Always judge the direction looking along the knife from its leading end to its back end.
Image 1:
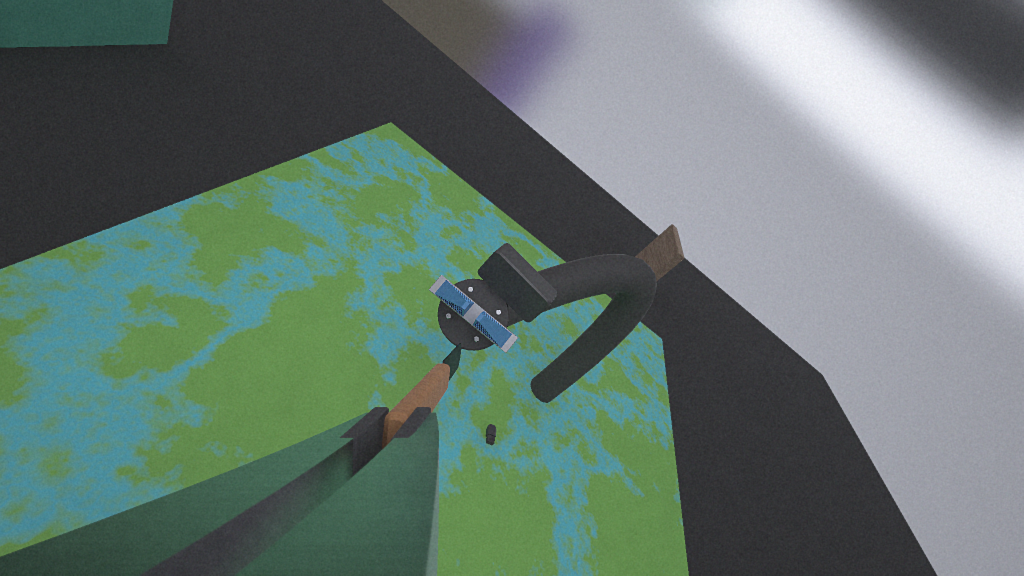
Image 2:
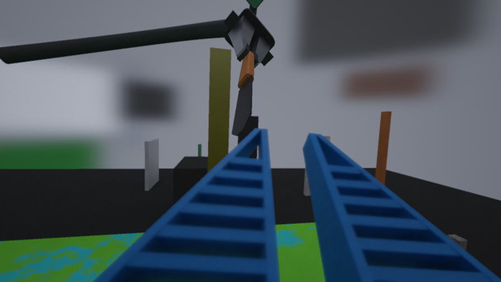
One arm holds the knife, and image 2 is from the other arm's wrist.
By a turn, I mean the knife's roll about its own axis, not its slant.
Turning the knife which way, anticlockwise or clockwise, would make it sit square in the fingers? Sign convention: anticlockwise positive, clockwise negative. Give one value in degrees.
-7
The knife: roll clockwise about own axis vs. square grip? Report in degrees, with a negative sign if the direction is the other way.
-7
